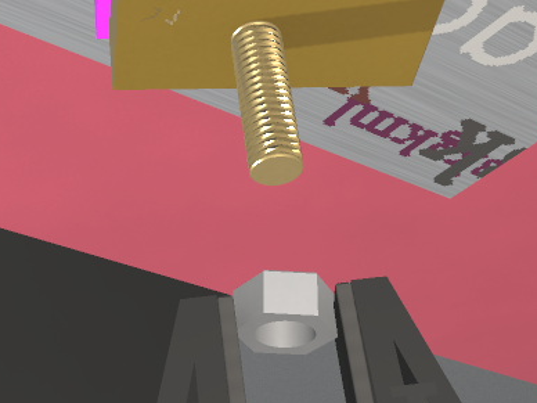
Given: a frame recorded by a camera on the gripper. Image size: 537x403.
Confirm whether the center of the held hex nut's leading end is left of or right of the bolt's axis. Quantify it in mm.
Left, 1.1 mm

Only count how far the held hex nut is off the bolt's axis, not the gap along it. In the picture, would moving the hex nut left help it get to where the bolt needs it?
No

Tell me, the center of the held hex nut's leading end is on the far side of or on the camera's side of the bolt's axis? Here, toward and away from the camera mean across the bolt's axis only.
Far side

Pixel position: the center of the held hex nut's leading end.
(284, 291)

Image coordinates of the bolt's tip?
(276, 171)

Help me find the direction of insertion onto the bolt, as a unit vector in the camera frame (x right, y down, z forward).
[-0.10, -0.82, 0.56]

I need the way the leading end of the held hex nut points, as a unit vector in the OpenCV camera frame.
[0.02, -0.83, 0.55]

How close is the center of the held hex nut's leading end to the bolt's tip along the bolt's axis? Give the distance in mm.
9.3 mm

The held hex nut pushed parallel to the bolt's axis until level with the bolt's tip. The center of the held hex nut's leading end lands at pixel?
(273, 217)

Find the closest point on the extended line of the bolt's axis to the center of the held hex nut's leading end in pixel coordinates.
(288, 247)

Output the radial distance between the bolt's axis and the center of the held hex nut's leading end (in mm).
9.2 mm
